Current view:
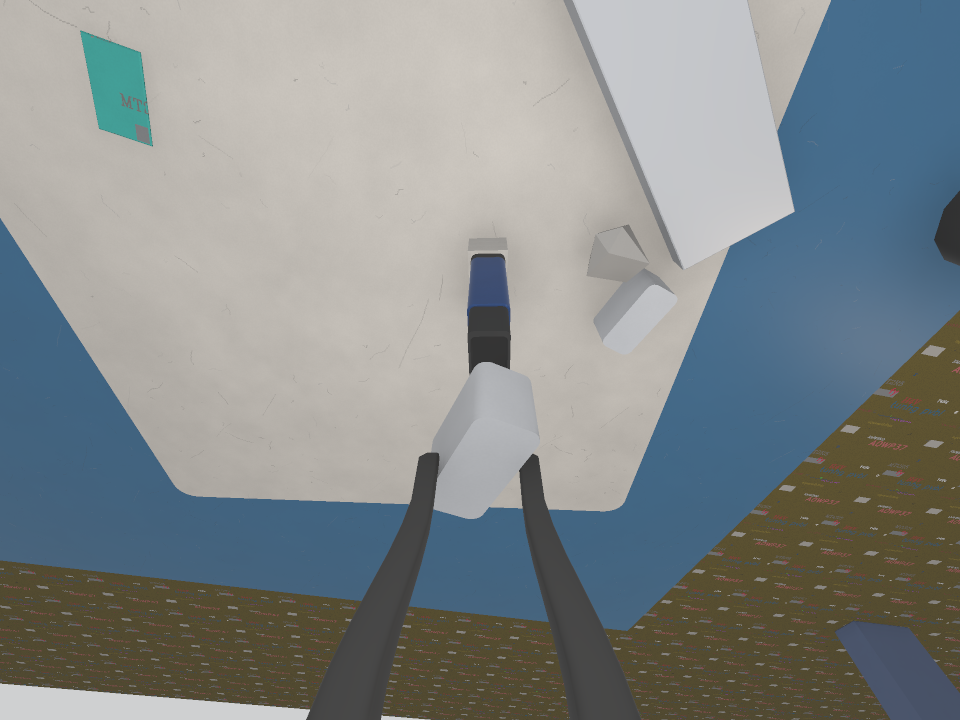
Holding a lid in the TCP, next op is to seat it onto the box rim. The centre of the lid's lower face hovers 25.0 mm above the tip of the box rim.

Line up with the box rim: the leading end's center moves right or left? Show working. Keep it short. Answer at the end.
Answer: Leading end at (479,414), box rim at (489,374)
Gap along the axis ≈ 25.0 mm
Pushed straight on, it lands at (479,374)
Its miss has a component of 9.8 px left
Scale that way ≈ 2.29 px/mm
Offset = 9.8 / 2.29 = 4.3 mm
Final answer: right
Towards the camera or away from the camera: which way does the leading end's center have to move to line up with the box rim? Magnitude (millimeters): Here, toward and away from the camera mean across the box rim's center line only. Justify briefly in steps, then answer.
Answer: Leading end at (479,414), box rim at (489,374)
Gap along the axis ≈ 25.0 mm
Pushed straight on, it lands at (479,374)
Its miss has a component of 0.2 px away from the camera
Scale that way ≈ 1.81 px/mm
Offset = 0.2 / 1.81 = 0.1 mm
Final answer: towards, 0.1 mm
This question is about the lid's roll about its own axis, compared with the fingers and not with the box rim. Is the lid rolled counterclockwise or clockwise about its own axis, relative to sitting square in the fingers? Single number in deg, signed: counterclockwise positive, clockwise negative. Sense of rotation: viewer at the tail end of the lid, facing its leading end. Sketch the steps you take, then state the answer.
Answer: Across its leading end, its midline runs from (452,405) to (504,423)
Square in the fingers, that would run from (450,415) to (507,414)
So it's rolled about 26° clockwise
Final answer: -26
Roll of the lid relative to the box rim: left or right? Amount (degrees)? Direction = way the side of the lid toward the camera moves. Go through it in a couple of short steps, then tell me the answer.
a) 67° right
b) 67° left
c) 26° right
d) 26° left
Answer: Across its leading end, its midline runs from (452,405) to (504,423)
Matched to the box rim, that would run from (450,415) to (507,414)
So it's rolled about 26° right
Final answer: c
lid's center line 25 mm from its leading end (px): (478,467)
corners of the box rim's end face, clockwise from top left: (467,331), (511,330), (508,412), (471,412)
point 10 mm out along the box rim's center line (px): (489,389)
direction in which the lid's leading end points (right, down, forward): [0.02, -0.57, 0.82]
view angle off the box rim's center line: 38°
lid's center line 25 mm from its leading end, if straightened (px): (478,467)
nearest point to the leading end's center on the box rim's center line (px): (490,414)
